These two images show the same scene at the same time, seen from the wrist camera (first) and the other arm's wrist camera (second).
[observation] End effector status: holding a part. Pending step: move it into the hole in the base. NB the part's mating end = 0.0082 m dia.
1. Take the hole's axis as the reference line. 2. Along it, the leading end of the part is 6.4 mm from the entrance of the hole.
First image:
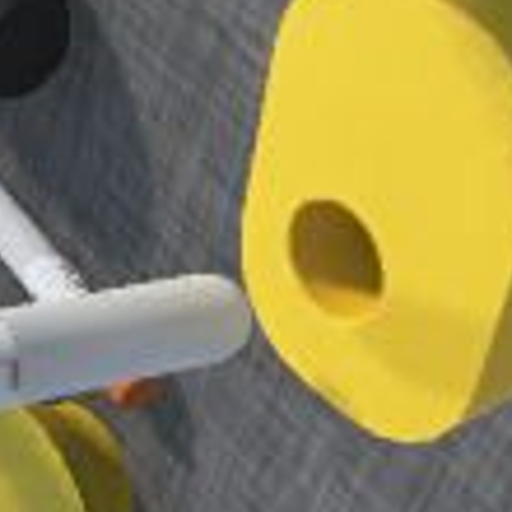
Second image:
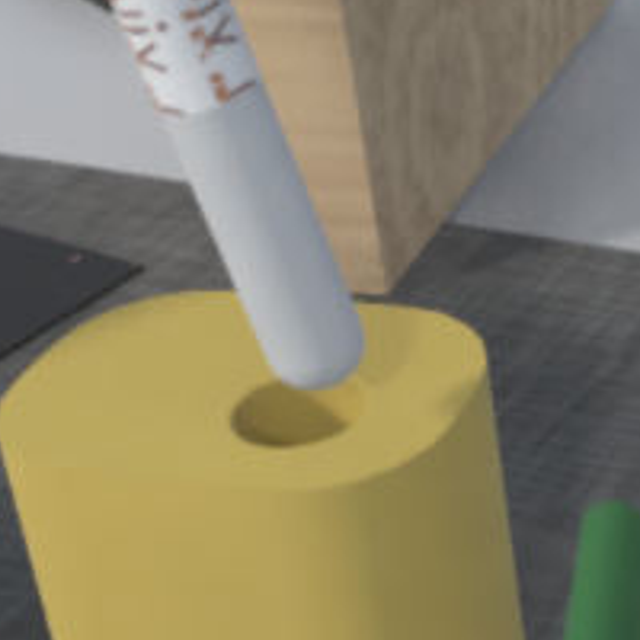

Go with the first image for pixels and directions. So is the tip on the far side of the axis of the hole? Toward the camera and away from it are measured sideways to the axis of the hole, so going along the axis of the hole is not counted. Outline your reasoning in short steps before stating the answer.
The first image: tip at (238, 312), hole at (333, 262)
The second image: tip at (331, 380), hole at (299, 407)
Let g be the gap along the axis, d the offset away from the first image's camera, and s the offset downward in the first image
s ≈ 0.7 mm
In the first image it looks 9.8 mm out along the axis: 0.77 g + 0.64 d = 9.8
In the second image it looks 1.7 mm out along the axis: 0.85 g - 0.51 d + 0.16 s = 1.7
Solving: g = 6.4 mm, d = 7.6 mm
So: yes
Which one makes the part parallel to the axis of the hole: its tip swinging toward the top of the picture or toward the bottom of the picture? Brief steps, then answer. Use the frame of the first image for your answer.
Tip at (238, 312)
20 mm back along its center line: (68, 345)
If it were straight, that would be at (67, 386)
The difference has a component of 37.1 px toward the top of the picture
At about 11.49 px/mm, that's 37.1 / 11.49 = 3.2 mm
Its rear end leans asin(3.2 / 20) = 9° that way, so its tip points toward the bottom of the picture
So: up
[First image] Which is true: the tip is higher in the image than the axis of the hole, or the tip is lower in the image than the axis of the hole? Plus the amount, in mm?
0.7 mm lower
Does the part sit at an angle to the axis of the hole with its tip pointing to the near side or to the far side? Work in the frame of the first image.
far side
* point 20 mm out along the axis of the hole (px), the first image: (164, 335)
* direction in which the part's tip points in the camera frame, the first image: [0.81, -0.19, 0.56]
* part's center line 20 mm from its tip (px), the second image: (246, 179)
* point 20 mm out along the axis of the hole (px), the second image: (262, 210)
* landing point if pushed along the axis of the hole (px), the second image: (342, 442)
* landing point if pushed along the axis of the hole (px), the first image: (288, 290)
